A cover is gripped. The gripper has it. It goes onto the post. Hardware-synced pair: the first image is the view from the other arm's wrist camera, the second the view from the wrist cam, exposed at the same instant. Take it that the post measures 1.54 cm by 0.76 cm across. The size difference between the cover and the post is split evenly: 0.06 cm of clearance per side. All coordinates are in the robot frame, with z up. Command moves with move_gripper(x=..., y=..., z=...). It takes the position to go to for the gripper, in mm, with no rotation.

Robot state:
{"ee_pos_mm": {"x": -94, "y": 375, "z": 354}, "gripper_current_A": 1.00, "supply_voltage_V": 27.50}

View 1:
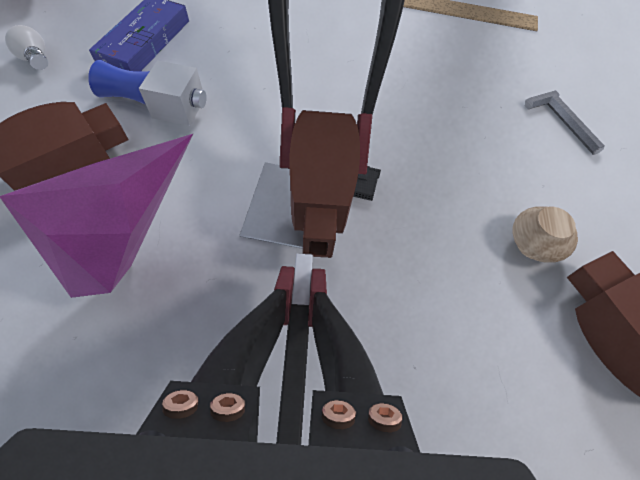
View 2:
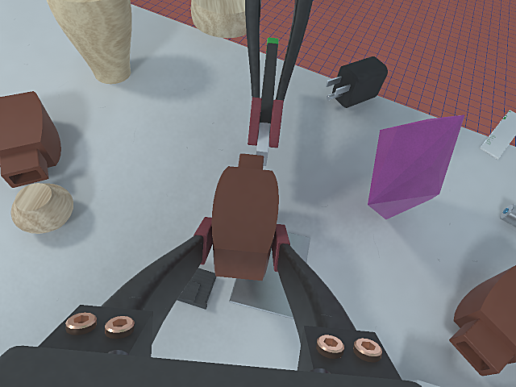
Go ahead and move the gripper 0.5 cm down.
move_gripper(x=-94, y=375, z=349)
